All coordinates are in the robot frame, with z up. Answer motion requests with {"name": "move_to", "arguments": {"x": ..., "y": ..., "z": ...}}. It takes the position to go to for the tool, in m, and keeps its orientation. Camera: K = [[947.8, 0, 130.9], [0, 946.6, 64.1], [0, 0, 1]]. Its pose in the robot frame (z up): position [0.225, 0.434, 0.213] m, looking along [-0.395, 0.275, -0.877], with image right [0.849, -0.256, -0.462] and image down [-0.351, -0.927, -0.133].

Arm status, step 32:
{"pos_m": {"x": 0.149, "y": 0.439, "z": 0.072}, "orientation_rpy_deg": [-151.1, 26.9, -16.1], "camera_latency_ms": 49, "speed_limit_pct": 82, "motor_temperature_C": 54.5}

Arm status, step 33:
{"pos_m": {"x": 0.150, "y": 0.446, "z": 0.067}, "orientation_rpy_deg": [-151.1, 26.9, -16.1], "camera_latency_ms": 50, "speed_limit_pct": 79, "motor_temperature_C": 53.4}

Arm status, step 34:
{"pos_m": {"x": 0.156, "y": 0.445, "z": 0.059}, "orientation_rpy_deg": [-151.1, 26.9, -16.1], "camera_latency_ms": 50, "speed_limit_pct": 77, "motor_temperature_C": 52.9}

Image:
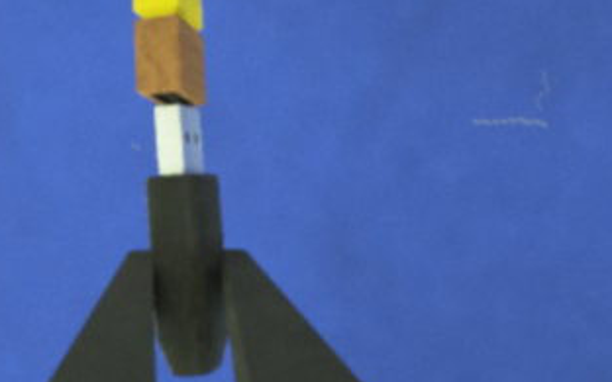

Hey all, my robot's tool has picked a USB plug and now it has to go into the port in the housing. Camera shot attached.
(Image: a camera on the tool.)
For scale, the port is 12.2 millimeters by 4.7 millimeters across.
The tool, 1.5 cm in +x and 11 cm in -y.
{"name": "move_to", "arguments": {"x": 0.171, "y": 0.335, "z": 0.059}}

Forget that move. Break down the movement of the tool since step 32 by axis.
{"x": 0.007, "y": 0.006, "z": -0.013}

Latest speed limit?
77%
